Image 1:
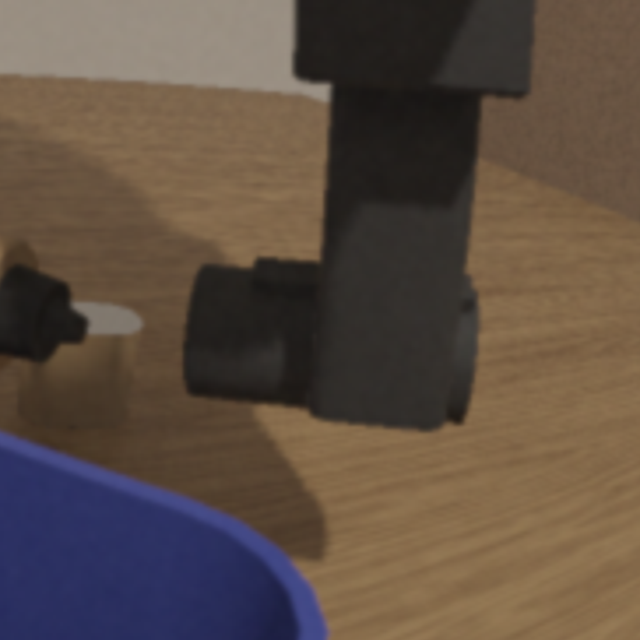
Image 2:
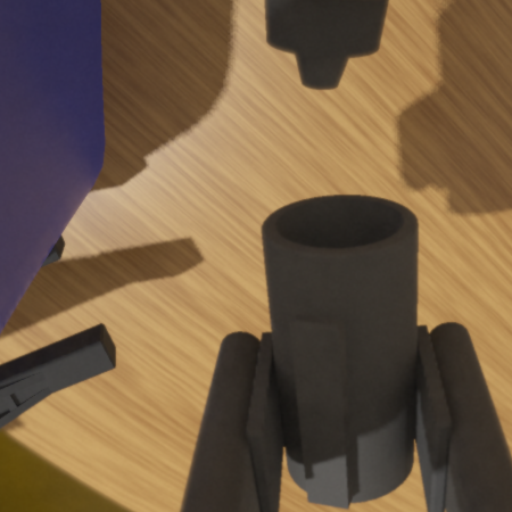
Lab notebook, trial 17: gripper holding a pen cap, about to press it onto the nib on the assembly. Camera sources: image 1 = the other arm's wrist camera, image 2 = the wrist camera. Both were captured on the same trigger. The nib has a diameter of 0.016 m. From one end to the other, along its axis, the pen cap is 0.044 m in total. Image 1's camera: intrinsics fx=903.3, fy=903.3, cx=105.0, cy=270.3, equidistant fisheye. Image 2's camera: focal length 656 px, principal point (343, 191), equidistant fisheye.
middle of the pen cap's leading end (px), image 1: (196, 329)
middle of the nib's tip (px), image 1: (82, 331)
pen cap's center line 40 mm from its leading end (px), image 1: (446, 354)
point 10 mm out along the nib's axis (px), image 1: (138, 347)
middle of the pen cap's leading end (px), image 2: (339, 221)
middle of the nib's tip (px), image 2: (319, 84)
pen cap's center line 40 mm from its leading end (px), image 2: (349, 442)
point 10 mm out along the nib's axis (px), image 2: (315, 153)
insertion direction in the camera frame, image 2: [0.08, -0.89, -0.46]
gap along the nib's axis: 18 mm
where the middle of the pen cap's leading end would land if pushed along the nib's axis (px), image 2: (350, 96)
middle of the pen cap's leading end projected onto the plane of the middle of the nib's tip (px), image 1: (95, 301)
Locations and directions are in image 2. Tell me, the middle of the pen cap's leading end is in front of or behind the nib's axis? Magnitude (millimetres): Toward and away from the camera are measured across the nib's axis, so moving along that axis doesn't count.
in front, 4 mm
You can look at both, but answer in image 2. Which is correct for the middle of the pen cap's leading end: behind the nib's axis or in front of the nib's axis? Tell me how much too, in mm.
in front, 4 mm
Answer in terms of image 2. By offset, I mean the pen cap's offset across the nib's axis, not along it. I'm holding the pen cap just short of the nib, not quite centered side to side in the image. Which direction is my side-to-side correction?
Leftward.
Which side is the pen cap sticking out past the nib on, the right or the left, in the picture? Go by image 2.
right
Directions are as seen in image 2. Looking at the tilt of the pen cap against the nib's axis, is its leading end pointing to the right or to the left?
left
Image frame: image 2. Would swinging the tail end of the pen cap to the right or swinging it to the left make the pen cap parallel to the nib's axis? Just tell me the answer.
left
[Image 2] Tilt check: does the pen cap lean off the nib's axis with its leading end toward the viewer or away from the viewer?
away
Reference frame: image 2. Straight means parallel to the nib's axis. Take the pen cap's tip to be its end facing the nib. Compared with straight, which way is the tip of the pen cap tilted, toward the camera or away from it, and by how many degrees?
Away from the camera, 7°
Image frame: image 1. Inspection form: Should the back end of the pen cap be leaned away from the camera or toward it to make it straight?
The back end should be leaned 3° toward the camera.
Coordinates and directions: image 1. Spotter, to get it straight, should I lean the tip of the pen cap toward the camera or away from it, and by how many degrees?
Away from the camera, 3°
